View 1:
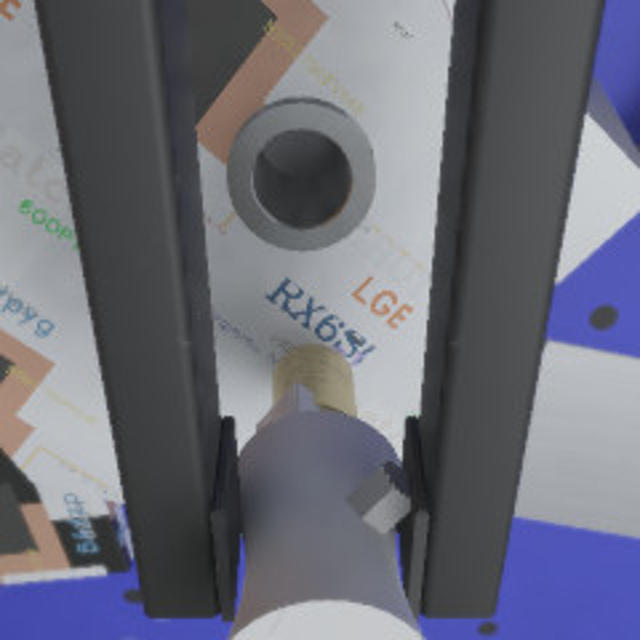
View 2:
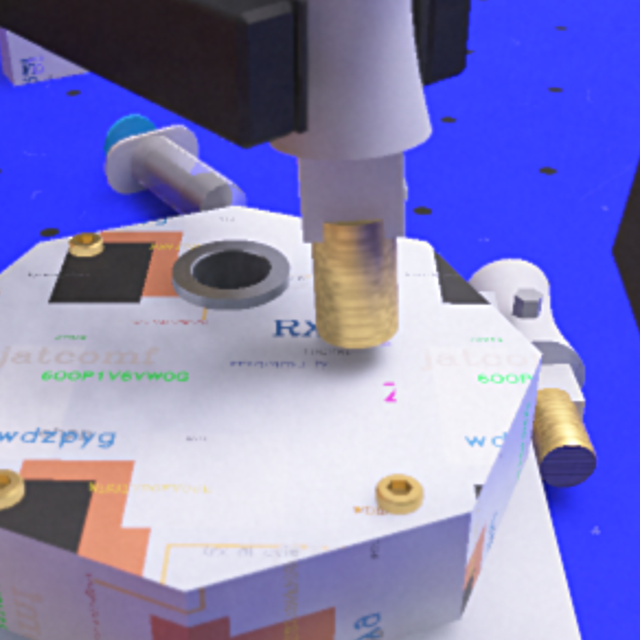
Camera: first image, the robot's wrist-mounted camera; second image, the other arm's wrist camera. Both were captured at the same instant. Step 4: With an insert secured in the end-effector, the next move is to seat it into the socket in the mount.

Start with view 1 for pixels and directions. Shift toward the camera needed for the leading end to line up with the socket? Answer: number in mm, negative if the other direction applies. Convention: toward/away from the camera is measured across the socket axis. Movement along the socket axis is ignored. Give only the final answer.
30.5
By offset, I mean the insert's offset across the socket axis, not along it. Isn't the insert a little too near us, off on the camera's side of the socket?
No
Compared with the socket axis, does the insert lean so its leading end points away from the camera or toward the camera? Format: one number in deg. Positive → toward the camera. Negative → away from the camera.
-7
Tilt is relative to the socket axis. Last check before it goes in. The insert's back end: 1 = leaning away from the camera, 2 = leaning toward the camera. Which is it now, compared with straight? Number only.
2
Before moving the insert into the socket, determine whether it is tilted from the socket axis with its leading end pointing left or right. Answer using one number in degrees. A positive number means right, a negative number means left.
-1
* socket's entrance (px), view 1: [301, 181]
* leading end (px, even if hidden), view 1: [312, 380]
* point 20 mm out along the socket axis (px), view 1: [299, 250]
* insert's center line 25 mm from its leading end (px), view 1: [316, 463]
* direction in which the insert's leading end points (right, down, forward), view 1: [-0.03, -0.62, 0.79]
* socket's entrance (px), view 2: [231, 268]
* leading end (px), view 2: [357, 329]
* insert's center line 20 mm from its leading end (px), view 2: [352, 208]
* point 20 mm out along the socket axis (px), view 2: [226, 162]
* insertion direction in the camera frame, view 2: [0.03, 0.84, 0.54]
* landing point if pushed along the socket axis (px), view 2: [357, 340]
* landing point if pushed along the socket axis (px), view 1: [312, 372]
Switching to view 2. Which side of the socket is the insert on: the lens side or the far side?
the lens side
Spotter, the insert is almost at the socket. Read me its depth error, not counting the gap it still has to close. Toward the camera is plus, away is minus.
+22.8 mm
